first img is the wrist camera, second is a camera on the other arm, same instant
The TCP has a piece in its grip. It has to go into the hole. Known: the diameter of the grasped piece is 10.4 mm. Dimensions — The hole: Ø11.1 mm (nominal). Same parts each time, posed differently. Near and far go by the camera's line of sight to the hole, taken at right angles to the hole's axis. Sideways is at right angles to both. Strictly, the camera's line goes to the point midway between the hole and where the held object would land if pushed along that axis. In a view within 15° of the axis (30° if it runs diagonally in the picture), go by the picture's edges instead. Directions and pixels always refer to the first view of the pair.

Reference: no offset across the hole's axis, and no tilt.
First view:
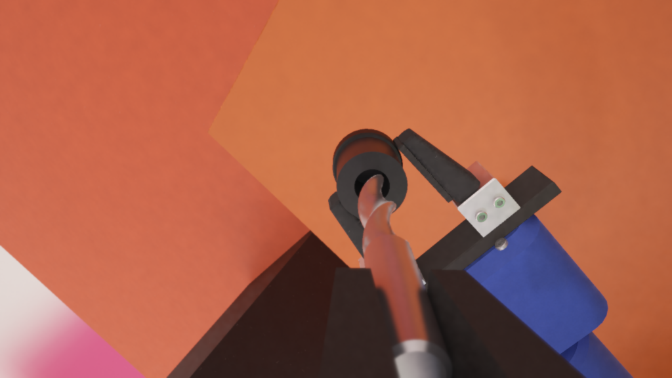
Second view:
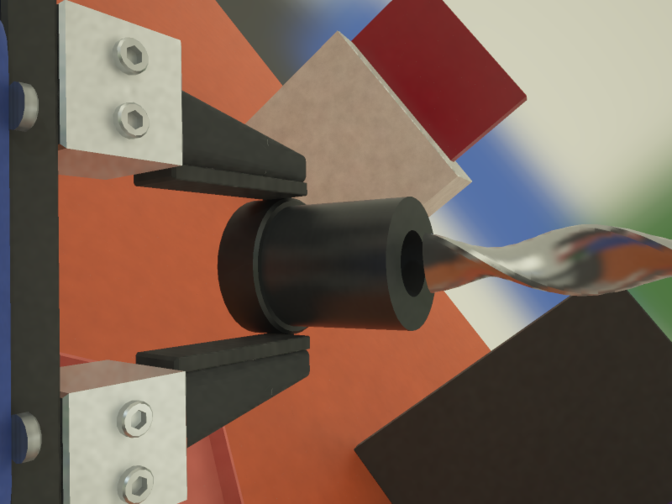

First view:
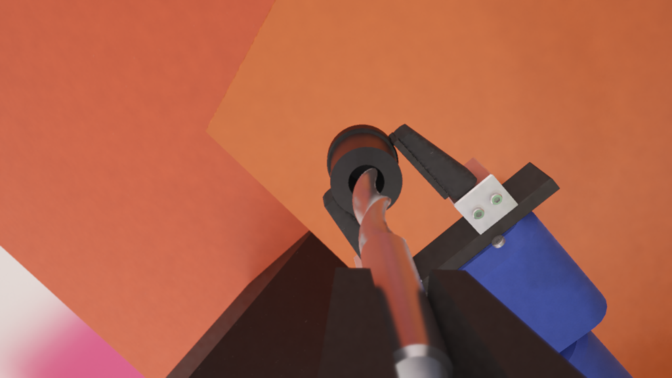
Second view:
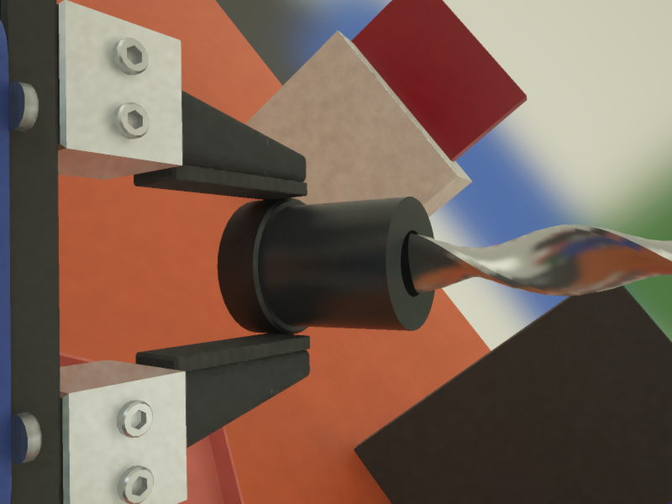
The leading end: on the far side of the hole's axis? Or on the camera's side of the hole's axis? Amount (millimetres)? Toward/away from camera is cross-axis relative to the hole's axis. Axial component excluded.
0 mm
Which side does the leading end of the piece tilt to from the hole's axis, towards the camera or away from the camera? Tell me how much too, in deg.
Towards, 2°

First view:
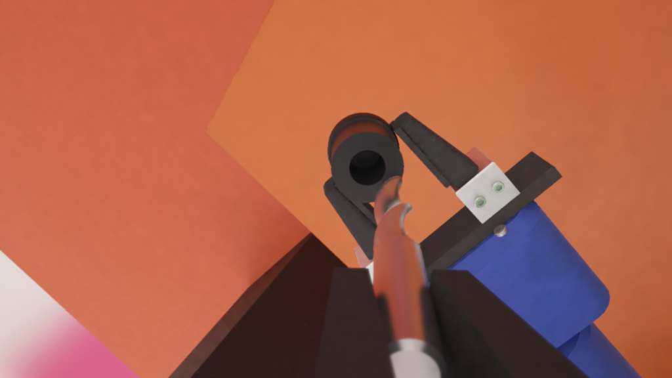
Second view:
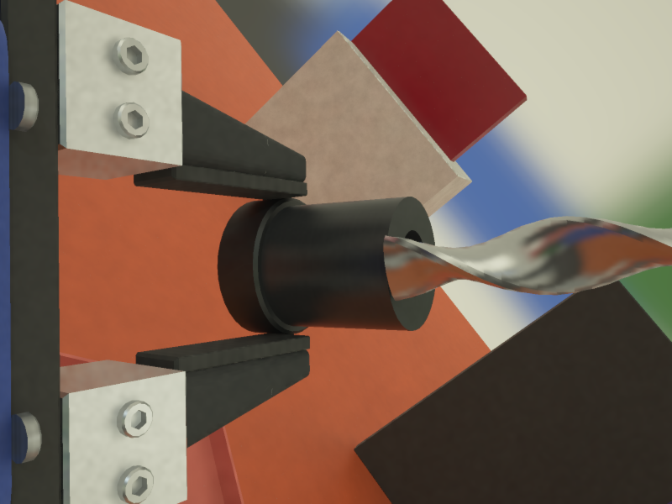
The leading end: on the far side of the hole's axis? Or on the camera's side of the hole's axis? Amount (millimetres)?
Far side, 9 mm

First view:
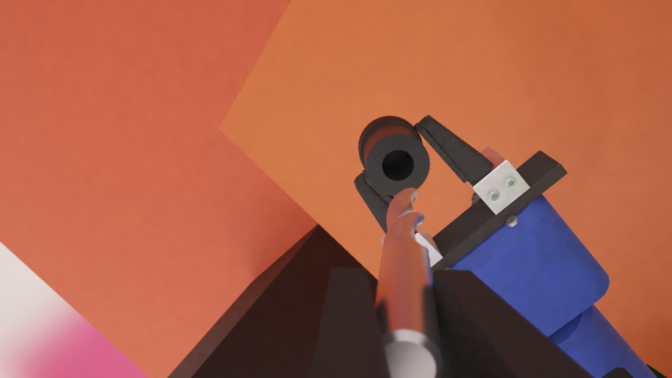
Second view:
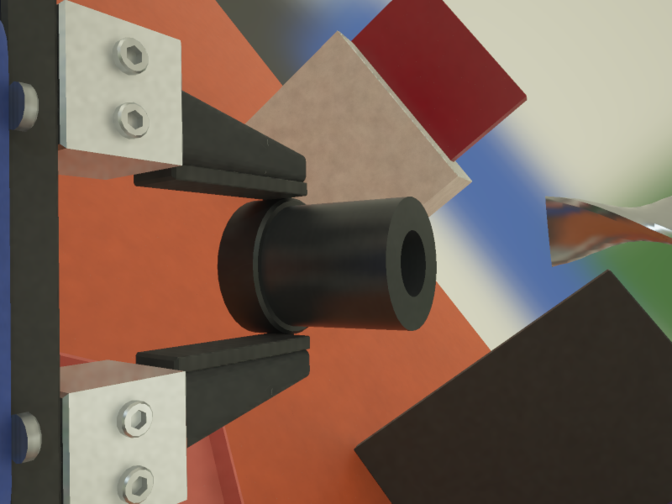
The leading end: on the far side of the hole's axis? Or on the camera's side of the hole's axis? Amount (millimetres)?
Far side, 5 mm
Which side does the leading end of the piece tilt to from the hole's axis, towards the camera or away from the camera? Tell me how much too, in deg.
Away, 6°

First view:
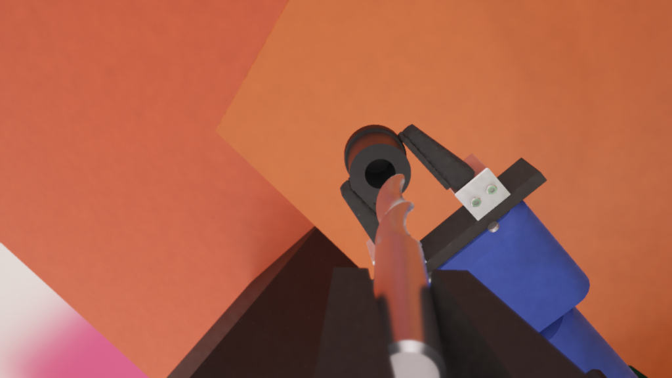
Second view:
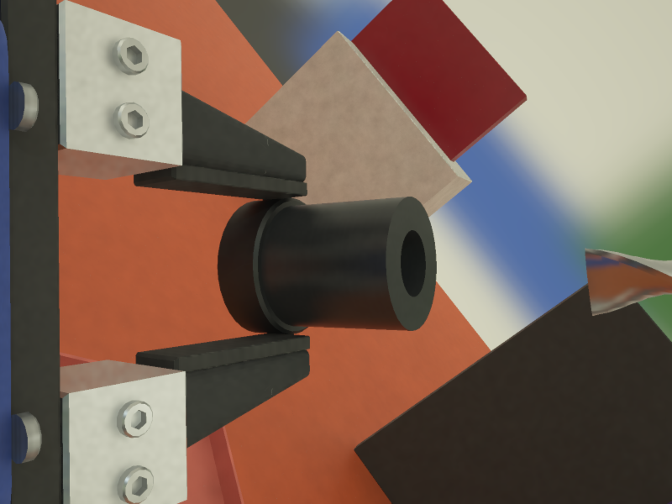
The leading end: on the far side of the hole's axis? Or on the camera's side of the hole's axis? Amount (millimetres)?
Camera's side, 2 mm

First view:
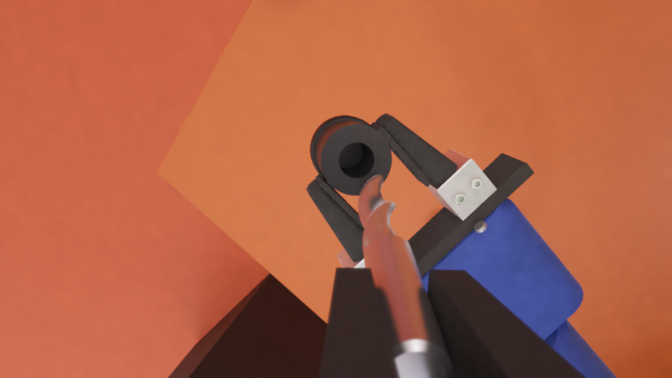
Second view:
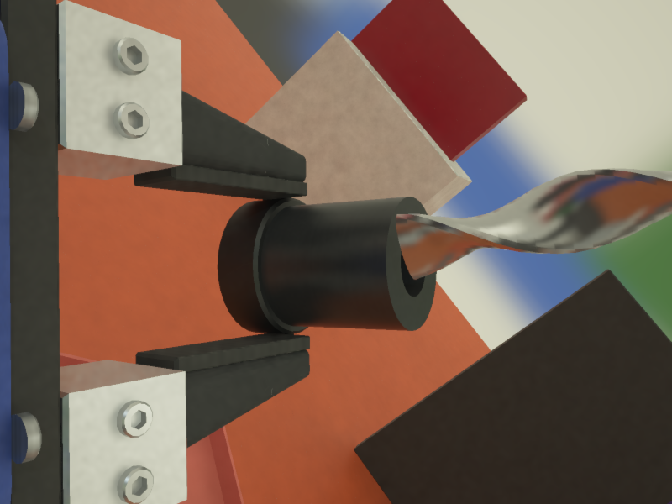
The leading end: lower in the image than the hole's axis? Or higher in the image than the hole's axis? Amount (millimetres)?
Lower, 9 mm
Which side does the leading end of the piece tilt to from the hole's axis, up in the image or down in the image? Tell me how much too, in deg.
Up, 6°
